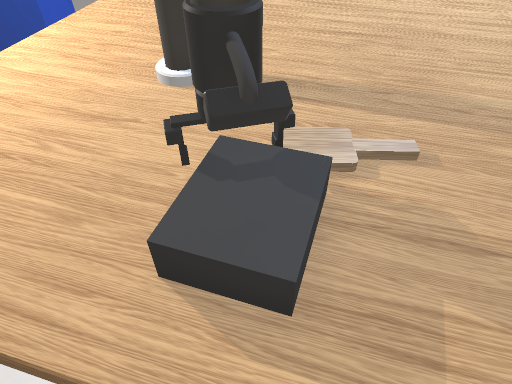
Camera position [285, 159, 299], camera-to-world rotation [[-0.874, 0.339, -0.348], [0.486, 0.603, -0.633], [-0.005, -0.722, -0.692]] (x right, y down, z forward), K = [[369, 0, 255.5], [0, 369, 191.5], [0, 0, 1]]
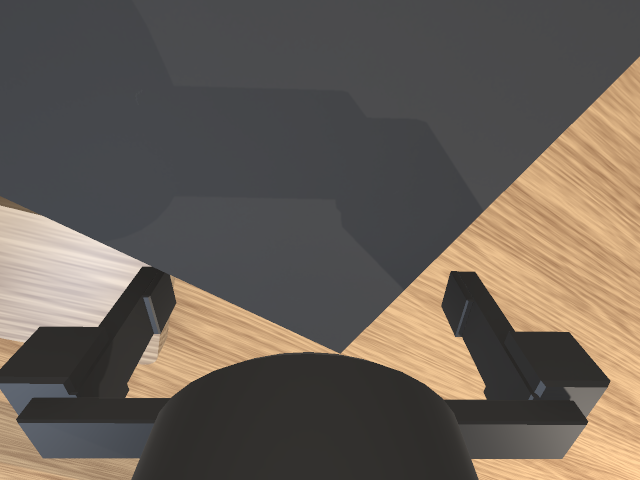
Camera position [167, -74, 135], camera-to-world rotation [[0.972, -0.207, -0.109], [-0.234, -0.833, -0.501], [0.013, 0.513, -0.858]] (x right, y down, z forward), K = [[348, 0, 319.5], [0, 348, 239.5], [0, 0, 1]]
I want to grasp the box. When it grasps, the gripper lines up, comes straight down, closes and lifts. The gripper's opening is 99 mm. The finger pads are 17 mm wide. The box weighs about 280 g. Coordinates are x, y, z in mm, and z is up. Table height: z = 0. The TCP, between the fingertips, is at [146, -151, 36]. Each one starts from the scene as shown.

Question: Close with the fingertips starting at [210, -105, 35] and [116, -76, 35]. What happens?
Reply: A finger hits the box on the way in.

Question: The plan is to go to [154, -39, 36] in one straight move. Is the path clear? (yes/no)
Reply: no

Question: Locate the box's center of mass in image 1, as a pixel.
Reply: [250, 213]
